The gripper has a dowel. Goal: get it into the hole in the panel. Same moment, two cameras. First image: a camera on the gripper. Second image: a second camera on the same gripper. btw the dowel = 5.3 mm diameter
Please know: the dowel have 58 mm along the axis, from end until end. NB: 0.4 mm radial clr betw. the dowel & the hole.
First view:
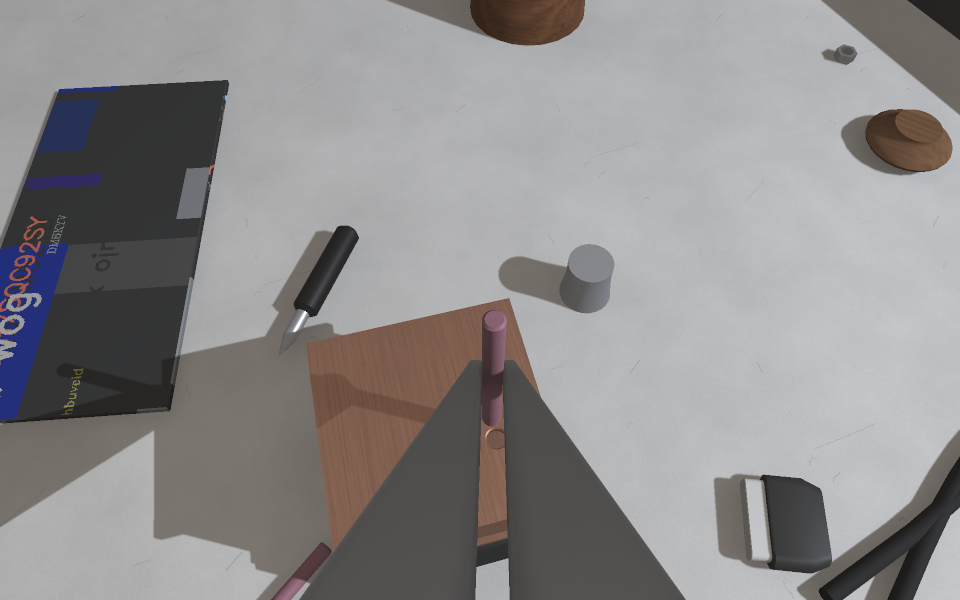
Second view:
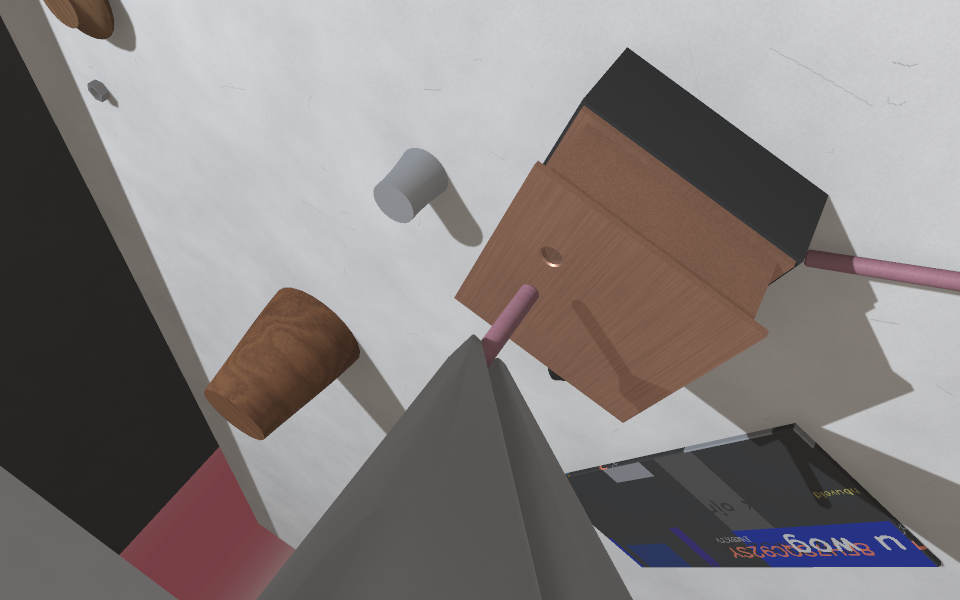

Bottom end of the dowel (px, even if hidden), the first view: (491, 418)
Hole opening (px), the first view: (496, 438)
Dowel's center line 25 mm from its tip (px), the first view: (492, 382)
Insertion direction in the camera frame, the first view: [0.00, 0.51, 0.86]
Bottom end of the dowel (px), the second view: (531, 290)
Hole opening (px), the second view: (551, 256)
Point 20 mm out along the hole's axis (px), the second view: (514, 307)
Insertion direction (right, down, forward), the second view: [0.50, -0.67, 0.55]
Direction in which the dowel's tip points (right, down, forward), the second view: [0.51, -0.66, 0.55]
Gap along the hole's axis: 11.0 mm
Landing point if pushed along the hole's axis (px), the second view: (550, 263)
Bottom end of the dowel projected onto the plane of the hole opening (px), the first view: (491, 431)
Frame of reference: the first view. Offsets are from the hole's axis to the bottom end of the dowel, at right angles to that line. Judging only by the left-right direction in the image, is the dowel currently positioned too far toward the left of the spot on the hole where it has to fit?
Yes
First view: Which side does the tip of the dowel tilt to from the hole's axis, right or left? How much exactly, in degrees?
1° left
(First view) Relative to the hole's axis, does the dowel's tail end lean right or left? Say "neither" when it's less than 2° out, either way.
neither
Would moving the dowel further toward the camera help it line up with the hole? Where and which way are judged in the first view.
Yes
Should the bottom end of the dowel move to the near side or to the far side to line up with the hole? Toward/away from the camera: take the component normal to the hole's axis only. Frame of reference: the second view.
Near side
